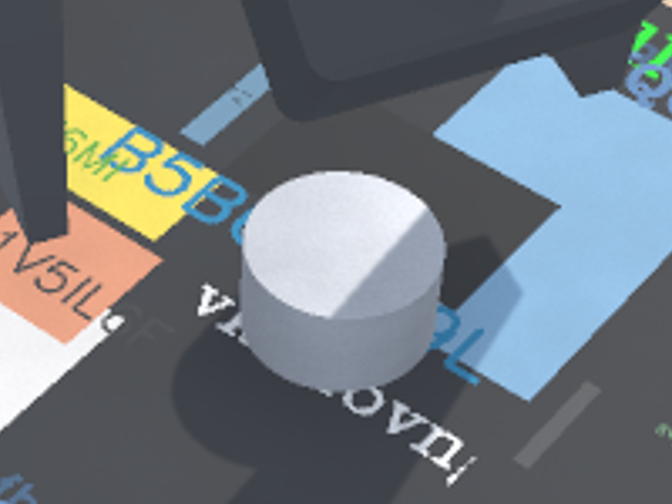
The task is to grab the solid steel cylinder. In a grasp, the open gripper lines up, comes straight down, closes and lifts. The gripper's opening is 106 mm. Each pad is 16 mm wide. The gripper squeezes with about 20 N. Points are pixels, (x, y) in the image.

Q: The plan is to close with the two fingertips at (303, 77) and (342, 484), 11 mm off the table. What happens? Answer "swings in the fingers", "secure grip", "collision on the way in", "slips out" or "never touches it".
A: secure grip
